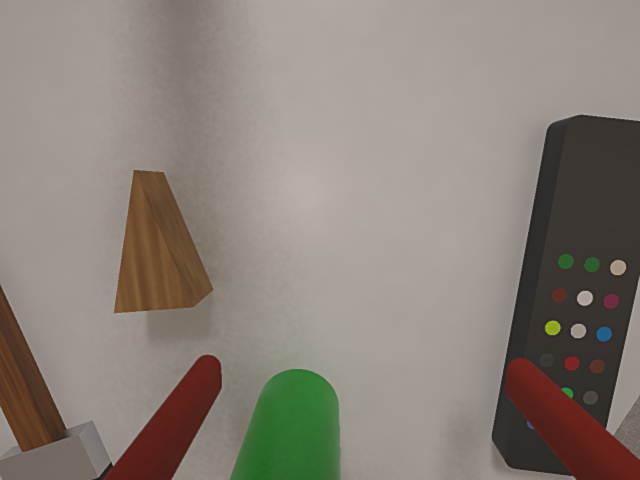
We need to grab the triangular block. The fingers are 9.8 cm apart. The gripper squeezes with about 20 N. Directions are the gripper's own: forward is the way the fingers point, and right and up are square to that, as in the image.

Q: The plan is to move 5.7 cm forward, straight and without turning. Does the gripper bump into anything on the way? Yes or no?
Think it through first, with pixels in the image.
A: Path of the gripper's tip: [362, 377] to [354, 323]
Height above the table: 7.4 cm to 1.7 cm
Nothing is in the way.
Answer: No

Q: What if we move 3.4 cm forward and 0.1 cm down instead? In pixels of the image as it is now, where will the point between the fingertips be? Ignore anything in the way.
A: [356, 343]

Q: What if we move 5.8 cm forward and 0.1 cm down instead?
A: [354, 325]

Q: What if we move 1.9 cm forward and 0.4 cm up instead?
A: [359, 344]

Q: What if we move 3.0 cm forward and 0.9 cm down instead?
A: [357, 364]

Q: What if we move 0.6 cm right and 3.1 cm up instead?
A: [380, 290]

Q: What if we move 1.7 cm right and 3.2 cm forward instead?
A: [397, 343]

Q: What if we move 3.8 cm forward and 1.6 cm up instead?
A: [356, 302]

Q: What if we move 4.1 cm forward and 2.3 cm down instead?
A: [355, 384]
